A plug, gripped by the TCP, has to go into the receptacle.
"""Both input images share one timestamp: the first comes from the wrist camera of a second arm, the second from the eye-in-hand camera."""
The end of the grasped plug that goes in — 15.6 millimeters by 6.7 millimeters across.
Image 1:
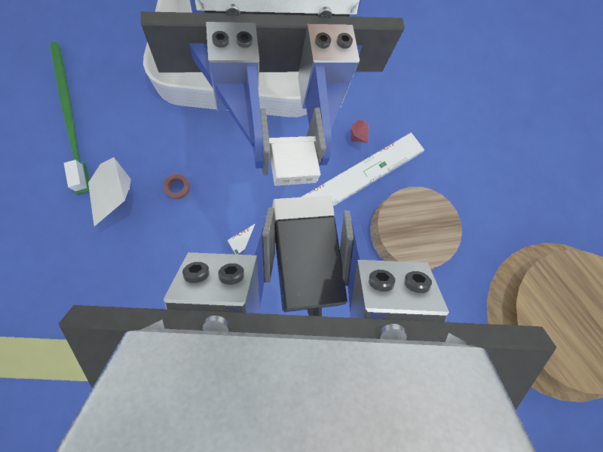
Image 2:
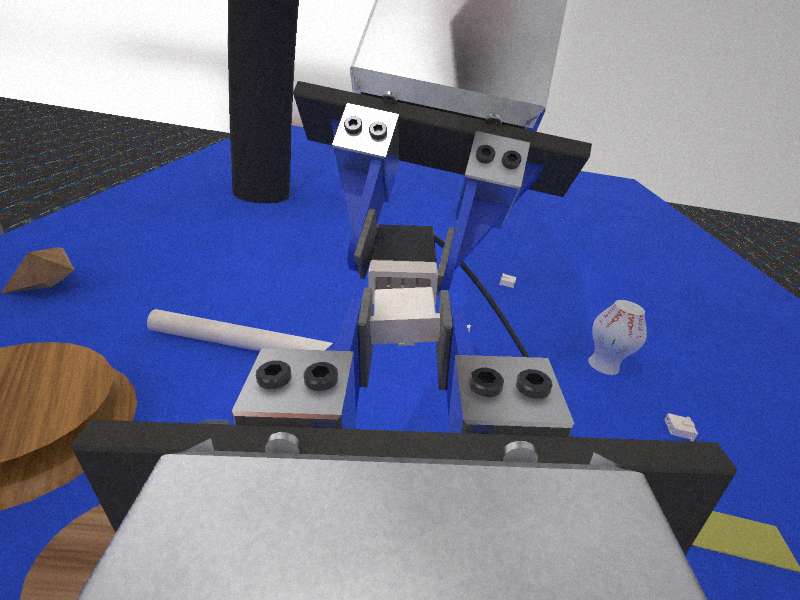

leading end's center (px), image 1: [297, 180]
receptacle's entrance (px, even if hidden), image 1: [300, 202]
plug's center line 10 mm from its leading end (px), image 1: [292, 155]
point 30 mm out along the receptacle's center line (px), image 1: [291, 126]
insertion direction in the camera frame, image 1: [0.12, 0.96, -0.26]
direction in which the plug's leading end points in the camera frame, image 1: [0.17, 0.94, -0.28]
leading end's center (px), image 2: [403, 298]
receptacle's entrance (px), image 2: [402, 288]
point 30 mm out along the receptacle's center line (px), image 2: [399, 352]
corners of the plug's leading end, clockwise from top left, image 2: [374, 288], [432, 286], [432, 307], [376, 309]
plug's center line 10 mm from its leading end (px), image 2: [404, 319]
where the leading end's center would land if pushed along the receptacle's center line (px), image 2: [404, 284]
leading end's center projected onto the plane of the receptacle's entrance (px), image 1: [300, 201]

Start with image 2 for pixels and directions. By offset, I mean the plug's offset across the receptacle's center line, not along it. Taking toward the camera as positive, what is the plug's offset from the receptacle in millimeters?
1.5 mm

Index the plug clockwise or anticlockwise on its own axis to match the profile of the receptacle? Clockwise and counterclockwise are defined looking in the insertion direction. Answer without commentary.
clockwise

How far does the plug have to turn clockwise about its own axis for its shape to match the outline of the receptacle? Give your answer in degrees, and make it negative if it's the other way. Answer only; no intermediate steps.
4

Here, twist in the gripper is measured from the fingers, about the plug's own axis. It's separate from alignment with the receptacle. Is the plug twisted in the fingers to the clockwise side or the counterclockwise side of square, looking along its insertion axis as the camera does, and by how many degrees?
the counterclockwise side, 4 degrees

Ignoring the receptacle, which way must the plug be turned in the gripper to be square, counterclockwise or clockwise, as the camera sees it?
It must be turned clockwise in the gripper.
